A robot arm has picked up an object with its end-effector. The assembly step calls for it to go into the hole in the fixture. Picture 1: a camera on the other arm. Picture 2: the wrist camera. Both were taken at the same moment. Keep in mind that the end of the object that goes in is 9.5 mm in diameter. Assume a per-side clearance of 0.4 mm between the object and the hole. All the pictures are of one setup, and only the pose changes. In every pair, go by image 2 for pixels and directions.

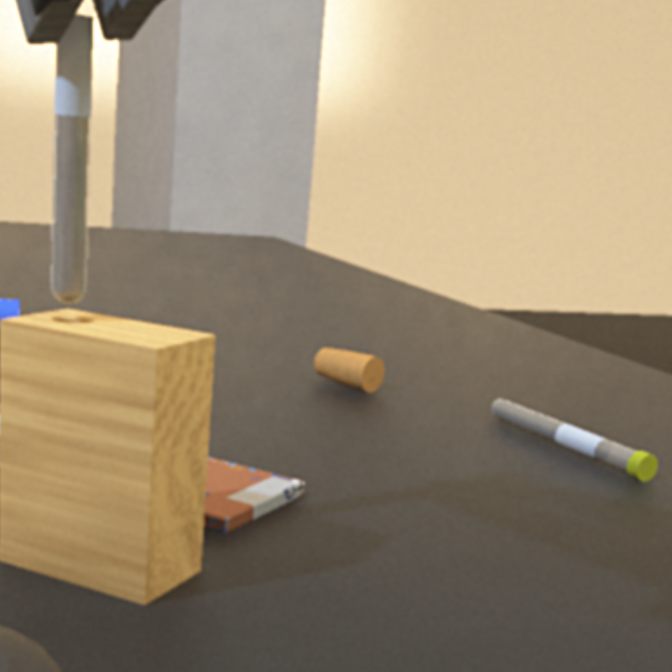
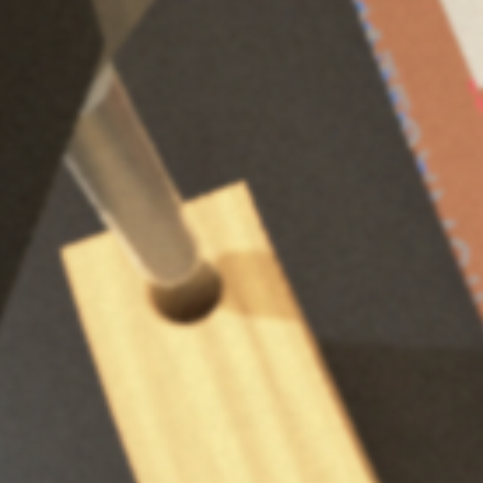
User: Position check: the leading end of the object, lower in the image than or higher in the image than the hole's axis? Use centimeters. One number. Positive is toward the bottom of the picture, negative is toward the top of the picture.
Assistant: -0.16

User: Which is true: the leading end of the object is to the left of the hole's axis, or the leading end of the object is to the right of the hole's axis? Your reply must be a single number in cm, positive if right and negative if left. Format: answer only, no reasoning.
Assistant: -0.07

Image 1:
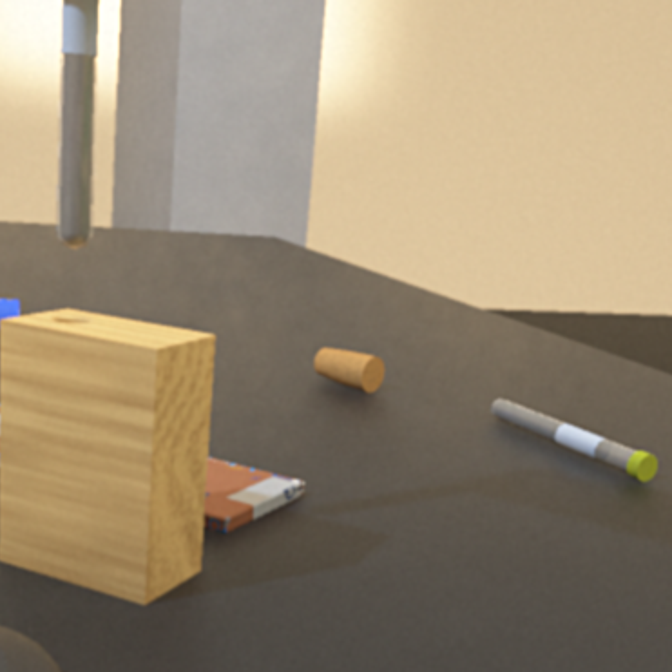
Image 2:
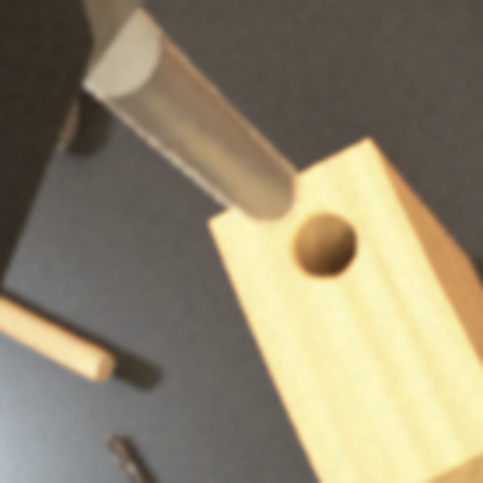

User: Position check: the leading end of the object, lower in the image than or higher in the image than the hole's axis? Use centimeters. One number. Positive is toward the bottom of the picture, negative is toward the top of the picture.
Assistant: 0.00

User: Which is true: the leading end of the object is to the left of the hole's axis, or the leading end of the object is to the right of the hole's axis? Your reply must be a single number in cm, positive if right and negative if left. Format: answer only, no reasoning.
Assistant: 0.00
